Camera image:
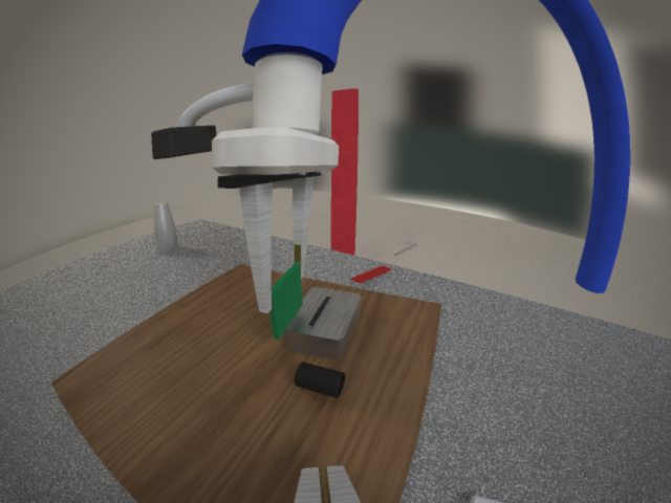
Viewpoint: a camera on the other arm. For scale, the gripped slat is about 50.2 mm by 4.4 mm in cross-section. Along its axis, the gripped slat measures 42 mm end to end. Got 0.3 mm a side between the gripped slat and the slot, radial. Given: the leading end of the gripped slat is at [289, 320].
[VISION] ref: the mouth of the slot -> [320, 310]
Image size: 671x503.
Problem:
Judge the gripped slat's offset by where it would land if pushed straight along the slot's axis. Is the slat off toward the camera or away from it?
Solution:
toward
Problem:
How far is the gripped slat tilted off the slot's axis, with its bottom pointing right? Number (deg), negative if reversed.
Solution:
1
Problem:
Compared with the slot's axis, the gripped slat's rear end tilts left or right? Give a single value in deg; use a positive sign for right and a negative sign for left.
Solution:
-1
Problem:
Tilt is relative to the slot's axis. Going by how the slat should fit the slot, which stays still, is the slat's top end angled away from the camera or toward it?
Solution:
The top end is angled 3 degrees toward the camera.
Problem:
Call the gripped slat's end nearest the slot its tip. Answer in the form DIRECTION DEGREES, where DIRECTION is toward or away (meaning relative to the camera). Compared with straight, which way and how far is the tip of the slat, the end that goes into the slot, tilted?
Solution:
away 3
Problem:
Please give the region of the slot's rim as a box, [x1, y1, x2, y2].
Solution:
[307, 296, 331, 326]
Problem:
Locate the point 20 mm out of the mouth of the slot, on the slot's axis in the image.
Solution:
[320, 290]
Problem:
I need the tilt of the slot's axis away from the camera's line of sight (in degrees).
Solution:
58°
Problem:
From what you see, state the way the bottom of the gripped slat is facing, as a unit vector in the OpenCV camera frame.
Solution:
[0.01, 0.90, 0.43]
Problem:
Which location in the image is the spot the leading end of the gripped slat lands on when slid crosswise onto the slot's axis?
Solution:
[320, 307]
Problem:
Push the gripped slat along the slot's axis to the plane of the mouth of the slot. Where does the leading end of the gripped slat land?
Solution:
[289, 323]
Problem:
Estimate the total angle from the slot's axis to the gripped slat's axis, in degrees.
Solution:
3°
